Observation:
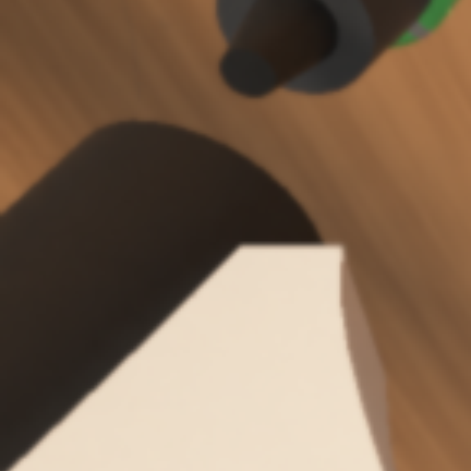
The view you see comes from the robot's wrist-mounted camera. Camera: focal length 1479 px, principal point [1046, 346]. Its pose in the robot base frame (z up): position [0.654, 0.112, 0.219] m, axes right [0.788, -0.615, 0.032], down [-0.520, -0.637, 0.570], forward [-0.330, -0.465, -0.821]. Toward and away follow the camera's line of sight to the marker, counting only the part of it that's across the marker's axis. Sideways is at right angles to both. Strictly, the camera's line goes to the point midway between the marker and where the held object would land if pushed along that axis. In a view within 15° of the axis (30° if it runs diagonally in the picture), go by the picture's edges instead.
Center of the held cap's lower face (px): [204, 226]
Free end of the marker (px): [247, 73]
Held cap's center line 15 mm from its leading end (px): [73, 369]
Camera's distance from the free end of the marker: 13.0 cm
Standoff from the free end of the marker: 12.8 mm
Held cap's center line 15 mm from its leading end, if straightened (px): [101, 345]
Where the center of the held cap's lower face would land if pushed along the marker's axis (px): [276, 144]
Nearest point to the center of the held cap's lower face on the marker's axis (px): [171, 151]

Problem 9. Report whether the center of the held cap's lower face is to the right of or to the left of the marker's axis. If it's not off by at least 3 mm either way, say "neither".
Right

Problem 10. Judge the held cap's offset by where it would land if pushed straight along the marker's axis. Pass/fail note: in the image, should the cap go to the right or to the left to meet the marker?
To the left

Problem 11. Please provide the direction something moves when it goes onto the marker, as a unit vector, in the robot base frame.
[0.00, 0.00, -1.00]

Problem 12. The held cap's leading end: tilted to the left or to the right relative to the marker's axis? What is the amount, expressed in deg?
Right, 0.9°

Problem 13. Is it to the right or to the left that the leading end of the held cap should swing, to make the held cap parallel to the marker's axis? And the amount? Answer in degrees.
Left, 0.9°

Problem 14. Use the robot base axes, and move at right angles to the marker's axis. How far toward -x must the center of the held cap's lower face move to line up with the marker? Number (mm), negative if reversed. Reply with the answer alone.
-3.4

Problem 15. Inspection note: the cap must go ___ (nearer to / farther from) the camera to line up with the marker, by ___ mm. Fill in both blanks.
Nearer to, 3.6 mm

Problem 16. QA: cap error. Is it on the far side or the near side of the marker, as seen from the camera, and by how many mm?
Far side, 3.6 mm

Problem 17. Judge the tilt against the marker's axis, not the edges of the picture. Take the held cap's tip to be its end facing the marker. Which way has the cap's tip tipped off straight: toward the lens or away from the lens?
Toward the lens, by 13.1°.

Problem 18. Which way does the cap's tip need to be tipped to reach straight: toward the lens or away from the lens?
Away from the lens, by 13.1°.

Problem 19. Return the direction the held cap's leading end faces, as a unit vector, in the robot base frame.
[0.23, 0.00, -0.97]
